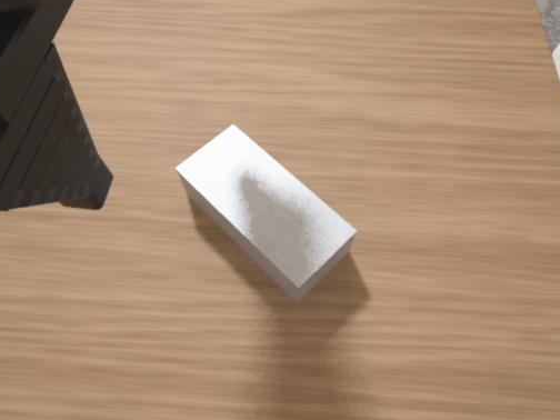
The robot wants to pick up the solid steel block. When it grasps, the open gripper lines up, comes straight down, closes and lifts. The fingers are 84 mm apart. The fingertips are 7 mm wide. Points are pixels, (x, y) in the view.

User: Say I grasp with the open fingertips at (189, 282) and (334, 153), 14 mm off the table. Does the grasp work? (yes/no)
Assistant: yes
